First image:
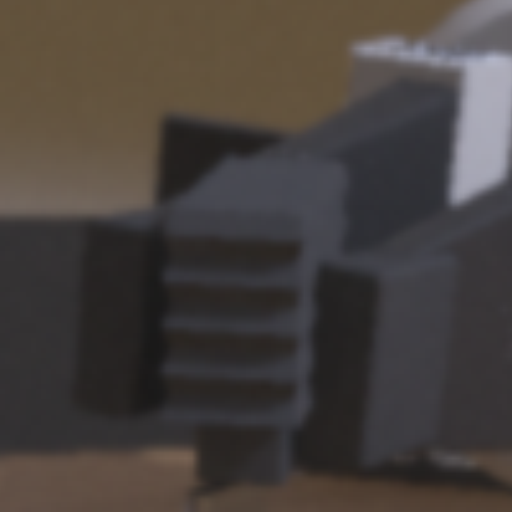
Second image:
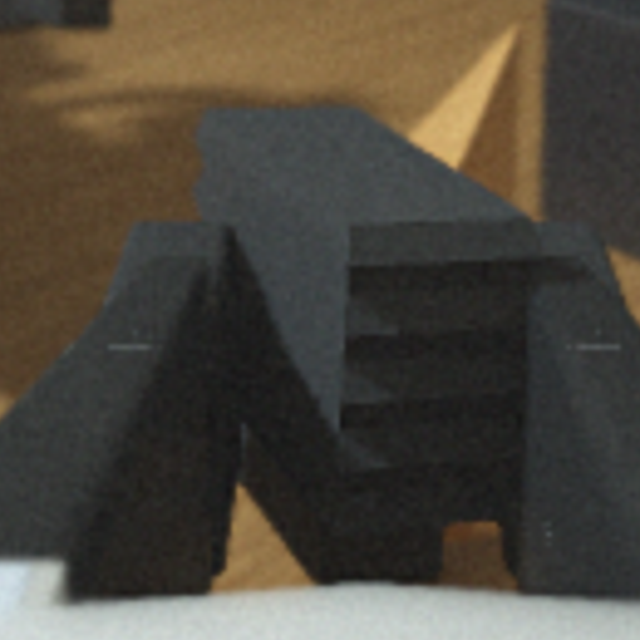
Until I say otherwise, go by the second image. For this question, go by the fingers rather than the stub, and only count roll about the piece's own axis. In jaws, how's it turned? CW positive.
-19.8°
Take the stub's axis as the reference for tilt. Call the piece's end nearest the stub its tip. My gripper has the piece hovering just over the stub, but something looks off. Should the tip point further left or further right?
Further right.
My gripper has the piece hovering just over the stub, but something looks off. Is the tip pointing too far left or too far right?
Too far left.
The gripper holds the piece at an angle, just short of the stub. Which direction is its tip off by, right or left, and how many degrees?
Left, 3.2 degrees
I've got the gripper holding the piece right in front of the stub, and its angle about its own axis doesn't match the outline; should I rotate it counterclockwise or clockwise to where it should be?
Rotate it 20.1° clockwise.
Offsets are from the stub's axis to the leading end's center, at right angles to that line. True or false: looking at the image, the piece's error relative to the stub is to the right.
False
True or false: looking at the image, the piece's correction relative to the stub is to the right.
True
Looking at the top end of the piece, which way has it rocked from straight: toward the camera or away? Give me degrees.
Away from the camera, 2.6°
